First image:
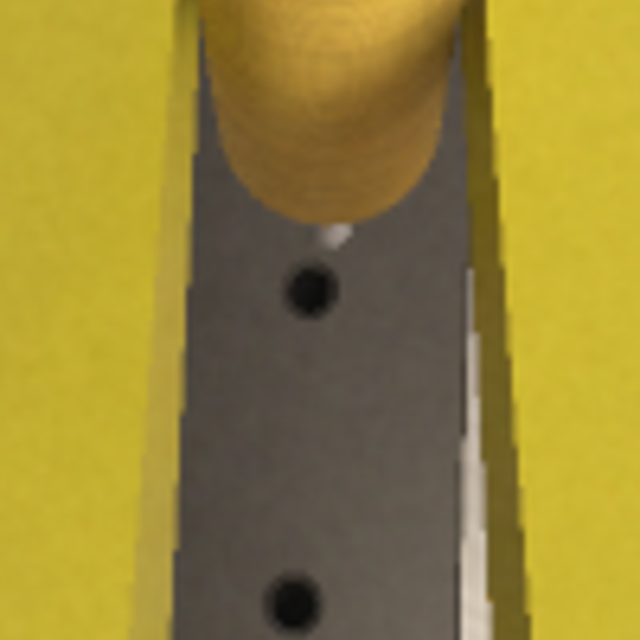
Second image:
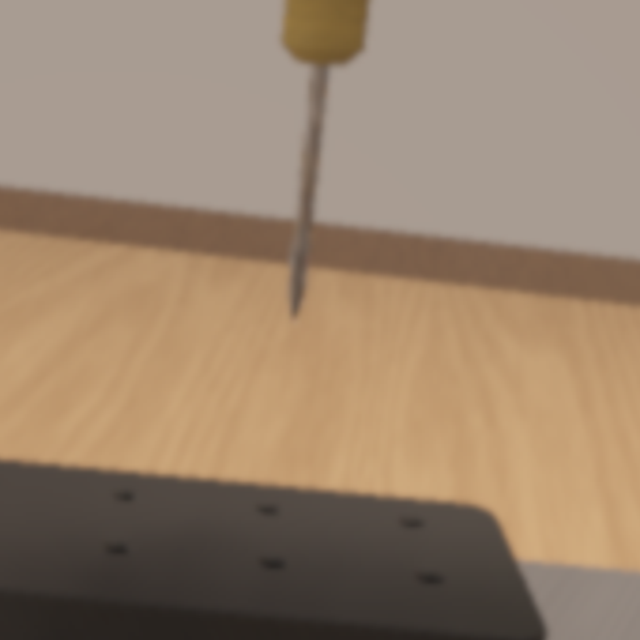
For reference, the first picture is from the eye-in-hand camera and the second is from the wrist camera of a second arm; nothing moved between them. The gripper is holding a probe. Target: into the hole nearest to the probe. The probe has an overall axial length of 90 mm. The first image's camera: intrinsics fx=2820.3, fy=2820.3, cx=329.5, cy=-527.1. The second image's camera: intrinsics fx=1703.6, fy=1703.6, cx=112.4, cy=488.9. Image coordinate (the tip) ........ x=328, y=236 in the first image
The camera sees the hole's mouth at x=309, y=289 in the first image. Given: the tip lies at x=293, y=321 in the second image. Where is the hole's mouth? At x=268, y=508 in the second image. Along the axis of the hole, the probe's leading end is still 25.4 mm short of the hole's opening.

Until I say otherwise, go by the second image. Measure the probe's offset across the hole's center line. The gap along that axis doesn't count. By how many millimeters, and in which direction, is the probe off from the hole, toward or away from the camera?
1.3 mm away from the camera

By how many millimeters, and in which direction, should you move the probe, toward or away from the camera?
1.3 mm toward the camera
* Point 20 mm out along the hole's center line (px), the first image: x=307, y=243
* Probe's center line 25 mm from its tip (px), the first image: x=329, y=151
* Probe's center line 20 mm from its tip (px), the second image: x=309, y=164
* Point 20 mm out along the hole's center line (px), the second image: x=285, y=363
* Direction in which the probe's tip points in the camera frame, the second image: [-0.07, 0.94, 0.34]
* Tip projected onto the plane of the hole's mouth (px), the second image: x=271, y=505
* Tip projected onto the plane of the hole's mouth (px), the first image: x=328, y=296
